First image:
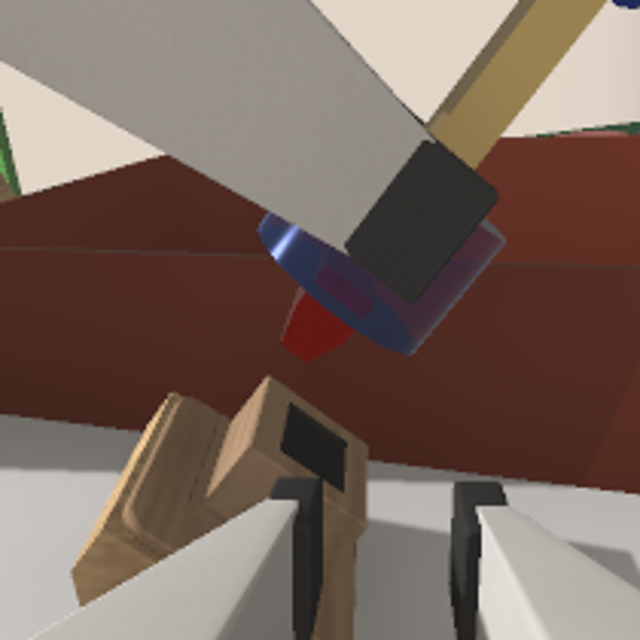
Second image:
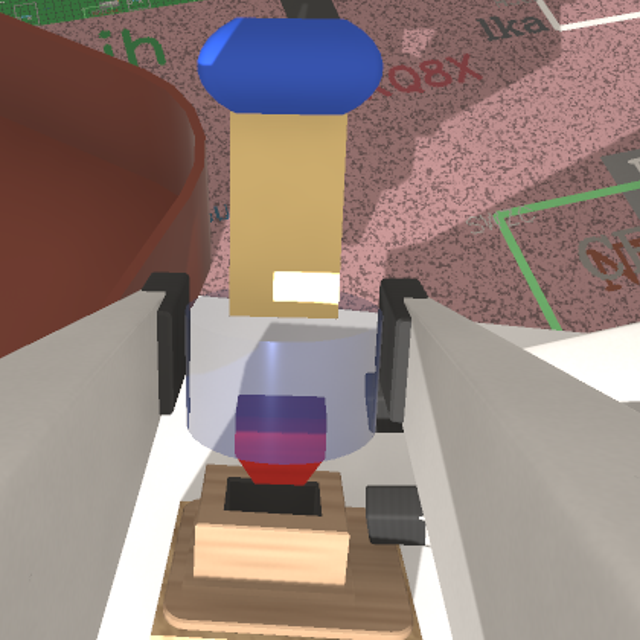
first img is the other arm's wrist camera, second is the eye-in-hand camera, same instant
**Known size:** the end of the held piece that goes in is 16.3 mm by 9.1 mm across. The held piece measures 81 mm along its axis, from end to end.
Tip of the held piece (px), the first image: (295, 345)
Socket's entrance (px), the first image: (315, 445)
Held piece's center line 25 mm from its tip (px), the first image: (392, 218)
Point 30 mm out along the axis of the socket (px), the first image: (428, 310)
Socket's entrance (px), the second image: (273, 495)
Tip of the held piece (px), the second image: (279, 477)
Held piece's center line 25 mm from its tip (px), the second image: (282, 353)
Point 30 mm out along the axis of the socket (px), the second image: (282, 364)
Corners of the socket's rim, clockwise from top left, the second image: (230, 478), (315, 483), (318, 514), (227, 508)
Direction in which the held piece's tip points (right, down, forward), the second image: [-0.02, 0.96, 0.29]
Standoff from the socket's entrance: 13 mm
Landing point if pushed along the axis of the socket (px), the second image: (275, 534)
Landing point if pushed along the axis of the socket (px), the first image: (250, 402)
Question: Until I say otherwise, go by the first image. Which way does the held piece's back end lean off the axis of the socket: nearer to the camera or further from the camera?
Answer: Further
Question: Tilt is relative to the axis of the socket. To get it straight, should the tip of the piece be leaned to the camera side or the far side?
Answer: Lean it 2° to the far side.
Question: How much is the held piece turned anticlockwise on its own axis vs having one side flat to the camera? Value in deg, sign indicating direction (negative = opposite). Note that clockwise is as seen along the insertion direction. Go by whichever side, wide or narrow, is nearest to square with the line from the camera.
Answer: 7
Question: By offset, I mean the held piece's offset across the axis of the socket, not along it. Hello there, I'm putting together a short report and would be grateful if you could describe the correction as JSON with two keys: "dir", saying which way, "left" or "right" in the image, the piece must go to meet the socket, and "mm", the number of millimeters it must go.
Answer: {"dir": "right", "mm": 13}
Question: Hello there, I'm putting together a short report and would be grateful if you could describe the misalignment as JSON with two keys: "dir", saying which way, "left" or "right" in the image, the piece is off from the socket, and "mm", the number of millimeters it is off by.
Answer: {"dir": "left", "mm": 13}
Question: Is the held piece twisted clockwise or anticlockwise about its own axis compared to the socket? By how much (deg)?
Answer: 1° clockwise
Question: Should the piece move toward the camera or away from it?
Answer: away
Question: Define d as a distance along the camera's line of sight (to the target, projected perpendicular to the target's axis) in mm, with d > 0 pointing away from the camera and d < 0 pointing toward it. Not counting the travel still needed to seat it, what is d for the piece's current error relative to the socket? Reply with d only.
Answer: -3
